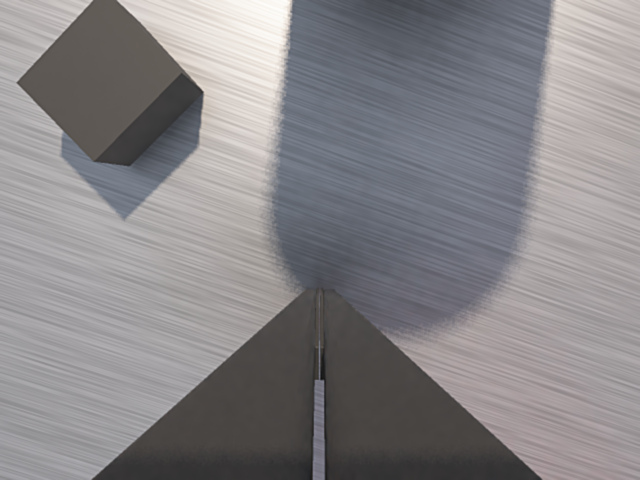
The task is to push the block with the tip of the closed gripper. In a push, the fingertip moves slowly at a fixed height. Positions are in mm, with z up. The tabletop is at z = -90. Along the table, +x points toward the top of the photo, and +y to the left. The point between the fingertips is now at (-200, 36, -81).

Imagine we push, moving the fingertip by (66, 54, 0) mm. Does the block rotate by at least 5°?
Yes
